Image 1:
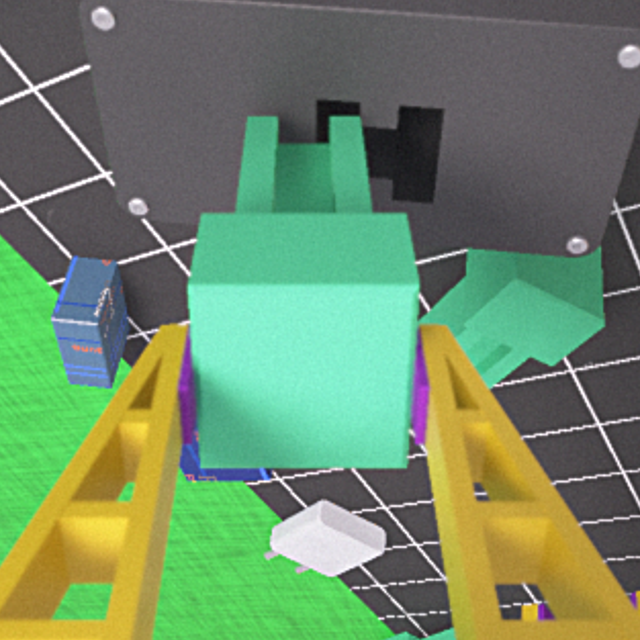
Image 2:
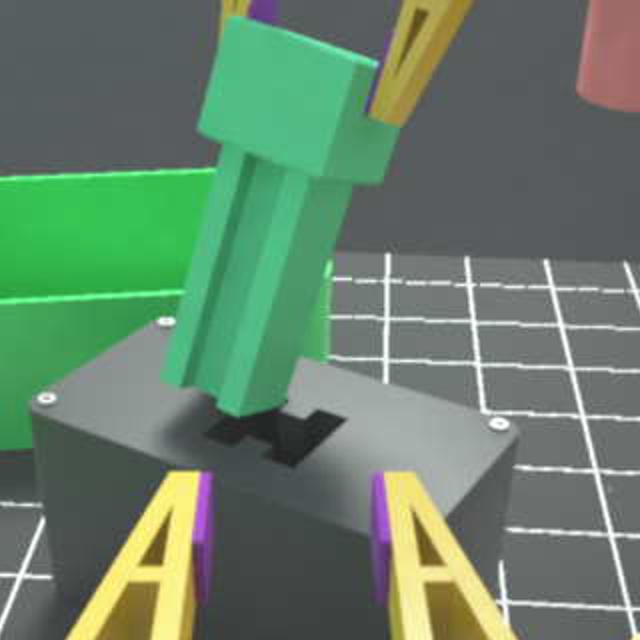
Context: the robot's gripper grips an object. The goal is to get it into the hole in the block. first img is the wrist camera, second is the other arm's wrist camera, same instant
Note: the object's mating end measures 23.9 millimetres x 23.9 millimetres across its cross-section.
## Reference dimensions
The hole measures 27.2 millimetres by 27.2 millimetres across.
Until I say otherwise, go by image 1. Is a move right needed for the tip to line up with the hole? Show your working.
Tip at (303, 169), hole at (376, 153)
Gap along the axis ≈ 5.8 mm
Pushed straight in, it lands at (307, 151)
Its miss has a component of 69.1 px left
Scale that way ≈ 4.52 px/mm
Offset = 69.1 / 4.52 = 15.3 mm
Answer: yes

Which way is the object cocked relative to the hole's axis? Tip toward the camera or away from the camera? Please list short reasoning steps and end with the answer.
If it were straight, the object would be seen about 43° from end-on
It's seen about 22° from end-on
Its rear end leans 43 - 22 = 21° toward the camera, so its tip points away from the camera
Answer: away

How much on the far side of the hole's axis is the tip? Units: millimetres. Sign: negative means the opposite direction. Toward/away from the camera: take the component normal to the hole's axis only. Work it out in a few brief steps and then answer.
Image 1: tip at (303, 169), hole at (376, 153)
Image 2: tip at (222, 392), hole at (276, 427)
Let g be the gap along the axis, d the offset away from image 1's camera, and s the offset to the right in image 1
s ≈ -15.3 mm
In image 1 it looks 5.2 mm out along the axis: 0.66 g + 0.75 d + 0.04 s = 5.2
In image 2 it looks 8.8 mm out along the axis: 0.85 g - 0.41 d - 0.33 s = 8.8
Solving: g = 5.7 mm, d = 2.7 mm
Answer: 2.7

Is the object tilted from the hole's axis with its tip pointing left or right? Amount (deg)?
left, 5 degrees
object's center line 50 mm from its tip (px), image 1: (303, 275)
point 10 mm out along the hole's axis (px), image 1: (372, 184)
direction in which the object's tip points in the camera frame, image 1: [0.00, -0.55, 0.83]
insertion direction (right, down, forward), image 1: [0.13, -0.80, 0.59]
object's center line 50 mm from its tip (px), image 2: (279, 199)
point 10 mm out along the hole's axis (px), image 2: (276, 392)
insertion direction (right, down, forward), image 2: [-0.01, 0.80, 0.61]
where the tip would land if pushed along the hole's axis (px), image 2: (223, 411)

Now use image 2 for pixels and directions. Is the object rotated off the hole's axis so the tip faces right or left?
left

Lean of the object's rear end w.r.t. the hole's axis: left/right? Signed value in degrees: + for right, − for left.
17
